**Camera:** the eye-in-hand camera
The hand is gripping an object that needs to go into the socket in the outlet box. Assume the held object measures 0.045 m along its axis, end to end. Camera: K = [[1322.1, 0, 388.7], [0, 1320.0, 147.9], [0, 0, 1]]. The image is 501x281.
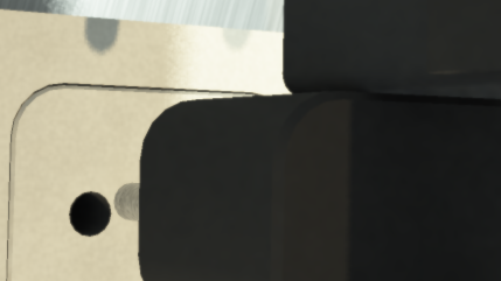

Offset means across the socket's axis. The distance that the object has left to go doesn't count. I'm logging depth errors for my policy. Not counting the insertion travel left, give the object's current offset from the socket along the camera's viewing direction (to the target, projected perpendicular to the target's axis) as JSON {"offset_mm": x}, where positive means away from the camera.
{"offset_mm": -1.3}
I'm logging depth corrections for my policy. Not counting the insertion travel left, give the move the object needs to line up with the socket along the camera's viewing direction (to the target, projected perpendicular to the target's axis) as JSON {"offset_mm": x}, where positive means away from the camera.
{"offset_mm": 1.3}
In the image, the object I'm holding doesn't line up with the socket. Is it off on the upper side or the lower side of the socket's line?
upper
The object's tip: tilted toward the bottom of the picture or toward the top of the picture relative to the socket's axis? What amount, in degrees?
down, 1 degree
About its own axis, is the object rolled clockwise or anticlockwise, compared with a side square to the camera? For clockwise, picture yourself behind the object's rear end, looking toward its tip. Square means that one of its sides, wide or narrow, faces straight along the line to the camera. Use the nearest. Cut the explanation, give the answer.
anticlockwise
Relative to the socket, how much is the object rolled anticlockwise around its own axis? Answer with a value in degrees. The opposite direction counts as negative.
0
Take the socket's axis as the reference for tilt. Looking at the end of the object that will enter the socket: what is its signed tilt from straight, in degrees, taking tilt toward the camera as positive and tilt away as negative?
-3°
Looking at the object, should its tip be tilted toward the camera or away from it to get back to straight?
toward
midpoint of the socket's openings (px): (159, 212)
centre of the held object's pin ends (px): (203, 201)
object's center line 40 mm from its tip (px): (394, 216)
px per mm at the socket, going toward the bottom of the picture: 7.8
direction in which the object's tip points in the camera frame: [-0.57, 0.00, 0.82]
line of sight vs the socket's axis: 28 degrees
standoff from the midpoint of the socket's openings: 13.0 mm
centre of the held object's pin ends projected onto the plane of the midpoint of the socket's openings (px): (153, 194)
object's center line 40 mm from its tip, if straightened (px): (410, 229)
